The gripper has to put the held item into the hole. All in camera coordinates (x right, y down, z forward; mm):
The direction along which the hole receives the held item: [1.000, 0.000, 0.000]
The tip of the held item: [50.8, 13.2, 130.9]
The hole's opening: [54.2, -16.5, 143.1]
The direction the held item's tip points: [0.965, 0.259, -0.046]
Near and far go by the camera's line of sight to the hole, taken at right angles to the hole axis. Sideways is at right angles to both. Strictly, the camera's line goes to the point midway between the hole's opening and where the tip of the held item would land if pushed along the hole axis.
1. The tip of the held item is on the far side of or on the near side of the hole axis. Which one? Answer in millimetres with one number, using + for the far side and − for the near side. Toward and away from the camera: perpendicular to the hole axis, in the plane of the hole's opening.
-12.5
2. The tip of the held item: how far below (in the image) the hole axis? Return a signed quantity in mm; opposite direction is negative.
29.5
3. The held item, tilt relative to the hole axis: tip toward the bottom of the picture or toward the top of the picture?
down
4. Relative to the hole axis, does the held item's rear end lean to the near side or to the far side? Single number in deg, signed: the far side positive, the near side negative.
2.9
